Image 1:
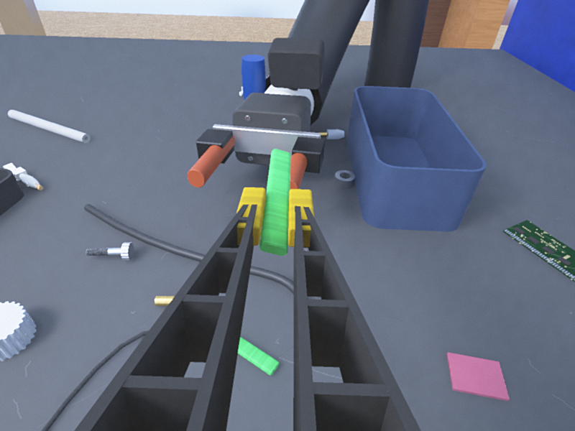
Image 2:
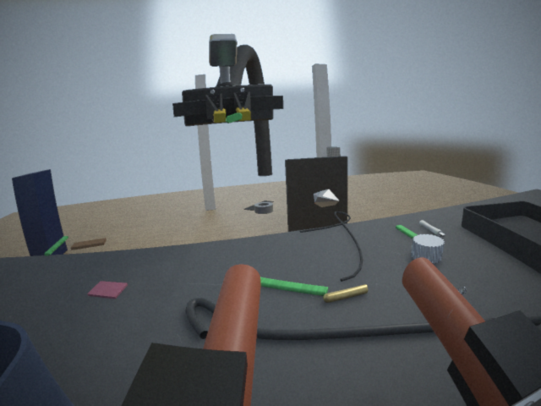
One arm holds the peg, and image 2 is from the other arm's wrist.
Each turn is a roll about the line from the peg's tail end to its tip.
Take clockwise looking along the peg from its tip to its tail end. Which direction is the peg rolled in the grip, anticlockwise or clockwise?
anticlockwise

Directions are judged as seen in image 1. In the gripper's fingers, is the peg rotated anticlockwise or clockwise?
clockwise

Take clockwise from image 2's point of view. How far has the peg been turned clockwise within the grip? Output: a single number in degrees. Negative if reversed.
-15

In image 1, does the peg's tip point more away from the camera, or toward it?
away
